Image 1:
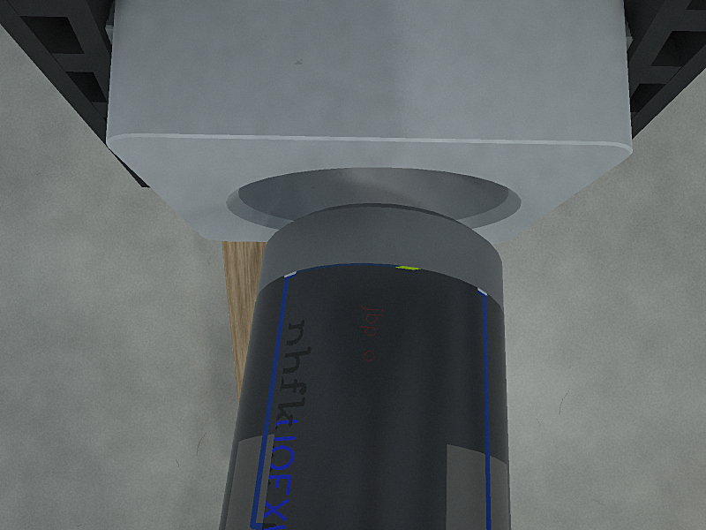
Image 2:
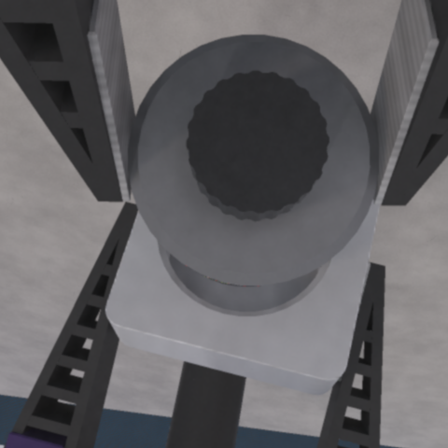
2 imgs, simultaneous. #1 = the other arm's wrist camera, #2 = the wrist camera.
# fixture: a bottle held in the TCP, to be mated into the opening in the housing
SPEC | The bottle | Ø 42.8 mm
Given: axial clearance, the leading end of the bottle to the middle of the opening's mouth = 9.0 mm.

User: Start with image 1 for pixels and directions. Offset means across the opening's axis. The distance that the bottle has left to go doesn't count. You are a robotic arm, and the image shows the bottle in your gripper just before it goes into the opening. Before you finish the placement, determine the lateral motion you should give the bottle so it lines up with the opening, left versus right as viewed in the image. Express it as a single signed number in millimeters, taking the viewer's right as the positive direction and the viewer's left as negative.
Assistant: -1.7 mm

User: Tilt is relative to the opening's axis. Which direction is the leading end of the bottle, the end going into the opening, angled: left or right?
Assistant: right

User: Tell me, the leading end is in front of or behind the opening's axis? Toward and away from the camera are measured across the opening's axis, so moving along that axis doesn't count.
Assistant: behind

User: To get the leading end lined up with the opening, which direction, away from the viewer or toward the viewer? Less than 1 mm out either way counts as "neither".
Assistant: toward

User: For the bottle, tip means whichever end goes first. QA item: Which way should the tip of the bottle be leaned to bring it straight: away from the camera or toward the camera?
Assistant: The tip should be leaned 18.7° toward the camera.

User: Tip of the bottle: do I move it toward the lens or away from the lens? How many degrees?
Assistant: Toward the lens, 18.7°
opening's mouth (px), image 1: (372, 210)
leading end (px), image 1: (382, 261)
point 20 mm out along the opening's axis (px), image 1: (372, 320)
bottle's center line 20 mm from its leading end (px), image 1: (375, 366)
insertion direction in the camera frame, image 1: [0.01, -0.99, 0.15]
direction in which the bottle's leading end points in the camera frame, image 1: [0.08, -0.89, 0.45]
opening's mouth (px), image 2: (246, 231)
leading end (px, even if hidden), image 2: (242, 210)
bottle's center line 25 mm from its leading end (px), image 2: (245, 198)
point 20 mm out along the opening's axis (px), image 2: (248, 200)
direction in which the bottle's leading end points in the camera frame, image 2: [-0.03, 0.01, 1.00]
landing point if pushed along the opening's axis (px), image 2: (241, 223)
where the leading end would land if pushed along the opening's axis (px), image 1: (382, 212)

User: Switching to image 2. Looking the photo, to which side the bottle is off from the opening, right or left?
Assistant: Left

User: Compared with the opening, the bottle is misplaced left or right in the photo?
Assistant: Left

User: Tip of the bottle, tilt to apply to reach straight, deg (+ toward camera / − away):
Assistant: 18.9°
